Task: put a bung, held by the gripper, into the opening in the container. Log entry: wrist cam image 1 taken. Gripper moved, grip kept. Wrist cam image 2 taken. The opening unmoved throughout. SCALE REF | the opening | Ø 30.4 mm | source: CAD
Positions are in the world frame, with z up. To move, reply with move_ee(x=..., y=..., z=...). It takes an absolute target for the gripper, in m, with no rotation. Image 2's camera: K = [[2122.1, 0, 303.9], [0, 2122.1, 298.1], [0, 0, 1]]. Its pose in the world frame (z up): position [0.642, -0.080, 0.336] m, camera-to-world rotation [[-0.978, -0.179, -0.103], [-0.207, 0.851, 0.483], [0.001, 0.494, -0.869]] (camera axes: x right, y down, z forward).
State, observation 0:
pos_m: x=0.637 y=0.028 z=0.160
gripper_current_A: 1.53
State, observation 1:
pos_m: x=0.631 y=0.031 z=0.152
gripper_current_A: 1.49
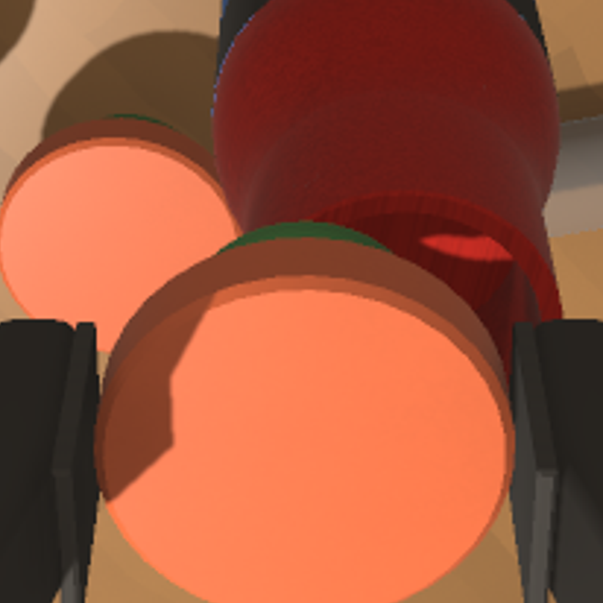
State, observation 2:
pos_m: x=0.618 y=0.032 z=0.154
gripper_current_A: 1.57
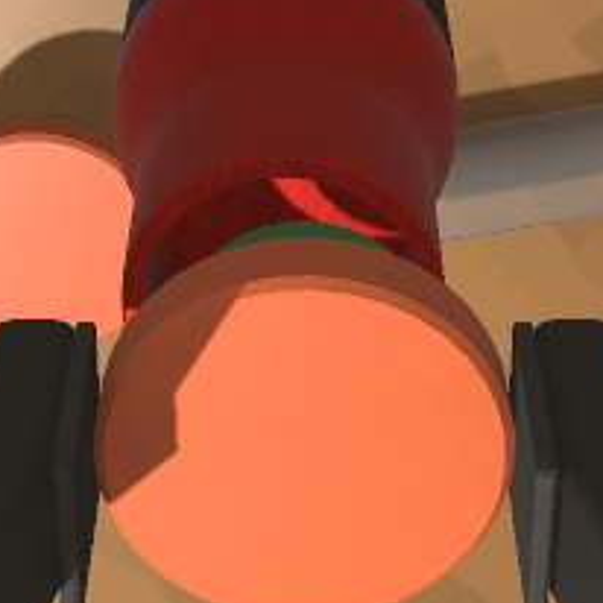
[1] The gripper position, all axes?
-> x=0.618 y=0.032 z=0.154
